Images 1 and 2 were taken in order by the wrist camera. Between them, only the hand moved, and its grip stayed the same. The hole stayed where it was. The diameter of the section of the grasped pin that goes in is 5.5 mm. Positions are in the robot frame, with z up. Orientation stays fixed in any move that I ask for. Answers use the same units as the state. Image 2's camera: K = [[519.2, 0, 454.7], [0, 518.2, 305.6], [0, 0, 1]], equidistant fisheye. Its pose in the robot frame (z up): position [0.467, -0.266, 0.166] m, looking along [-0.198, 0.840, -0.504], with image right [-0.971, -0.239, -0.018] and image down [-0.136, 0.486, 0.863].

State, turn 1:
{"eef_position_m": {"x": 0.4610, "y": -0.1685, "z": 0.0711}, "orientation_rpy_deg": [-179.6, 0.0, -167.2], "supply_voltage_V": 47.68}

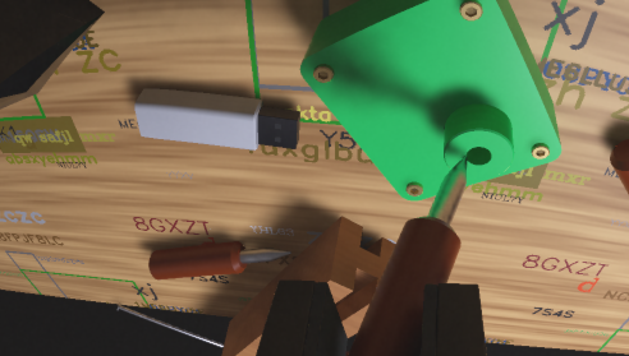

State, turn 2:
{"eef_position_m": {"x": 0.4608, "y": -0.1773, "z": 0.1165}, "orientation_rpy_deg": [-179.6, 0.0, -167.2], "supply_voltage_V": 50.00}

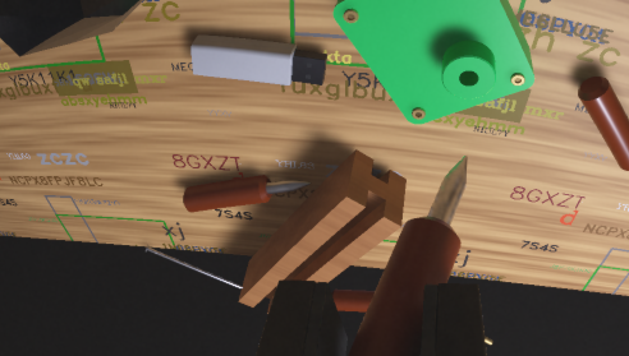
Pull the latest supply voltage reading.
50.00 V
